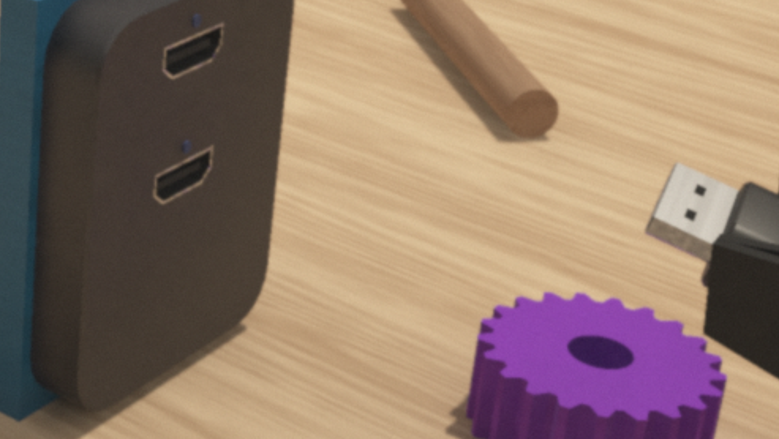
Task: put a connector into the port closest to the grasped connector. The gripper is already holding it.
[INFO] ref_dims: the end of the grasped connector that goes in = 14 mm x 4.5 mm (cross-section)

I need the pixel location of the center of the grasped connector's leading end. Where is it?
[657, 200]
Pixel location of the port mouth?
[193, 52]
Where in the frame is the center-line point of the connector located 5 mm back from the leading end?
[693, 217]
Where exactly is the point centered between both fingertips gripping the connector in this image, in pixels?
[746, 242]
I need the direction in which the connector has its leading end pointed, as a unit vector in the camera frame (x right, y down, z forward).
[-0.86, -0.42, 0.28]
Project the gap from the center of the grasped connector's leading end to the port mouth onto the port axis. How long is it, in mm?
72.6 mm
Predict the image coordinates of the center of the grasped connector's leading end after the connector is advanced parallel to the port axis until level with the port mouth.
[213, 51]
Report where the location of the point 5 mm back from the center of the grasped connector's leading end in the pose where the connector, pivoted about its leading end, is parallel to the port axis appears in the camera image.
[694, 212]
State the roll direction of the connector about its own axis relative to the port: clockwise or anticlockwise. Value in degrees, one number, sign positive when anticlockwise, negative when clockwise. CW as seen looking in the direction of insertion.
7.7
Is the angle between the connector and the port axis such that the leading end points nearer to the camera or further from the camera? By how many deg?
nearer, 19.1°
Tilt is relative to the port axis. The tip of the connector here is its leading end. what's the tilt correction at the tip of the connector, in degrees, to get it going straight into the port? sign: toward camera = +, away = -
-19.1°
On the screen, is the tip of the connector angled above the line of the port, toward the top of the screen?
Yes
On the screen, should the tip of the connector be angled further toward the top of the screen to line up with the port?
No
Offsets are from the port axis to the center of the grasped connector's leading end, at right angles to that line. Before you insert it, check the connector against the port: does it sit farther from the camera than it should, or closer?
Farther
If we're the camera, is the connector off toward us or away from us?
away from us
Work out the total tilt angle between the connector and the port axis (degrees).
20.3°
